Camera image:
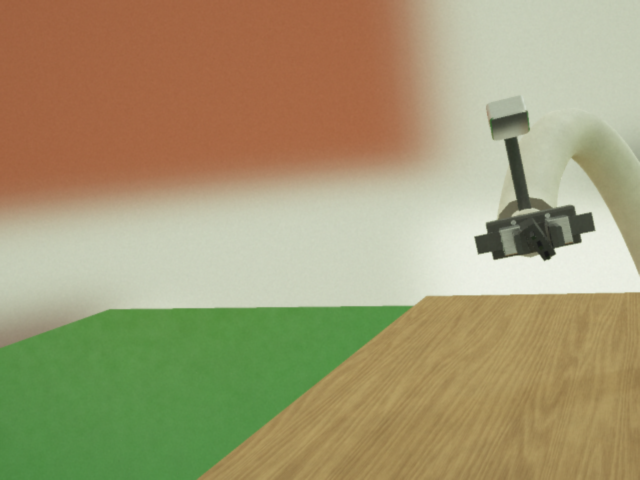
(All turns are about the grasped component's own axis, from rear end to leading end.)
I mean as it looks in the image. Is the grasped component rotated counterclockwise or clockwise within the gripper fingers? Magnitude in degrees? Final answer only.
Counterclockwise, 23 degrees
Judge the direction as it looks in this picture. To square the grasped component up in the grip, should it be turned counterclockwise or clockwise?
Clockwise
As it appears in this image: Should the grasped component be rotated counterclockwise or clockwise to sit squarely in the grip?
Clockwise
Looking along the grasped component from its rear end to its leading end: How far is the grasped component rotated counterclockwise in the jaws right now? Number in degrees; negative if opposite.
-23
